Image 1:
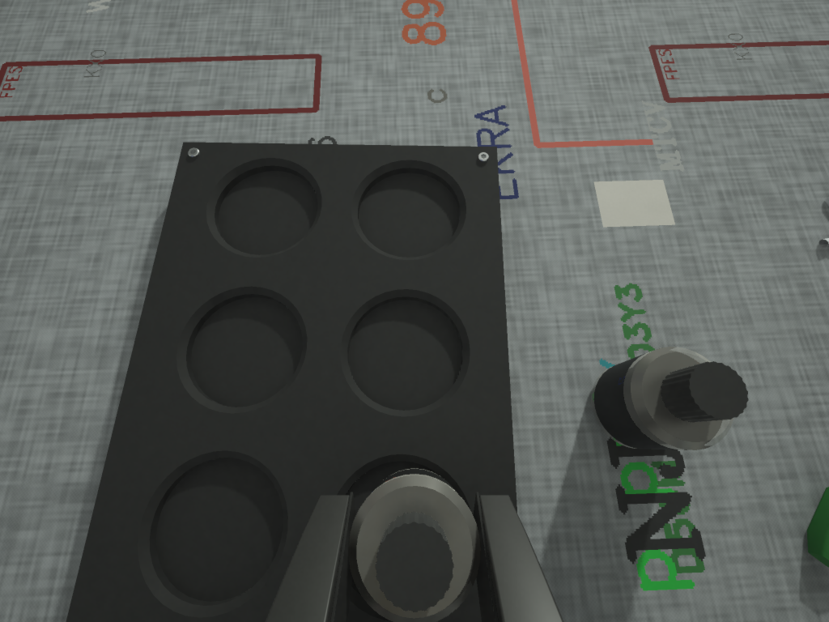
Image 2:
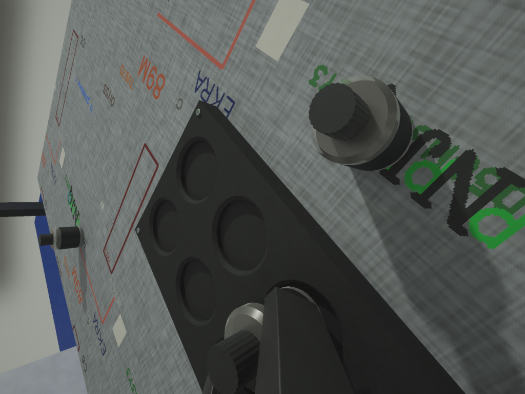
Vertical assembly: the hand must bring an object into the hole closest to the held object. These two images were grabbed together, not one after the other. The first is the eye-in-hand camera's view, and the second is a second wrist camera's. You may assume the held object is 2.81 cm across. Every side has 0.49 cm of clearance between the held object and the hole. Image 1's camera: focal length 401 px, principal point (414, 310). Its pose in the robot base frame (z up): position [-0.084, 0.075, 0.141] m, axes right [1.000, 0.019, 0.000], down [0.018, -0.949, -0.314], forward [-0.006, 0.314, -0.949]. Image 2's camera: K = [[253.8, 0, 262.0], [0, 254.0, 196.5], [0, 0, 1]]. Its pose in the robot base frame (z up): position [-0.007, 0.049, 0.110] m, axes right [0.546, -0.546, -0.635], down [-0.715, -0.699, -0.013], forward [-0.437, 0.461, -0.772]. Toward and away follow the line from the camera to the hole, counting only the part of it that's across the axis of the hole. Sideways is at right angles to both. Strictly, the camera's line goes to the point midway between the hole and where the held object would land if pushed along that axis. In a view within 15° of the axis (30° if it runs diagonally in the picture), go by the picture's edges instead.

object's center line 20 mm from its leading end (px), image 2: (267, 339)
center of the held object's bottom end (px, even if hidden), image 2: (297, 319)
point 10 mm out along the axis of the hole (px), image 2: (285, 338)
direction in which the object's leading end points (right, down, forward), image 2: [0.63, 0.01, 0.77]
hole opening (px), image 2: (298, 329)
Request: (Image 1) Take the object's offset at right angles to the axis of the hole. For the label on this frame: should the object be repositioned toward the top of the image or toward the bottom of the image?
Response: Bottom
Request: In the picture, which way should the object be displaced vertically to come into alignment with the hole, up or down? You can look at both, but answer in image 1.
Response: Down
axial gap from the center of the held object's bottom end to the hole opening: 1.9 mm
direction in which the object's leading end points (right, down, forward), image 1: [0.00, 0.31, 0.95]
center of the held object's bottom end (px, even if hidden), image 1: (414, 521)
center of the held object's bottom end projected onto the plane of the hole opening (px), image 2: (299, 317)
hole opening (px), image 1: (400, 533)
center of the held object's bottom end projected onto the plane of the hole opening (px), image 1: (414, 520)
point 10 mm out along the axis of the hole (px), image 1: (398, 541)
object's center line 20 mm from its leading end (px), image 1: (414, 537)
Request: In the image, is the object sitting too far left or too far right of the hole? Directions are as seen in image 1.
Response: Right
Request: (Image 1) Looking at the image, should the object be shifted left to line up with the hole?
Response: Yes
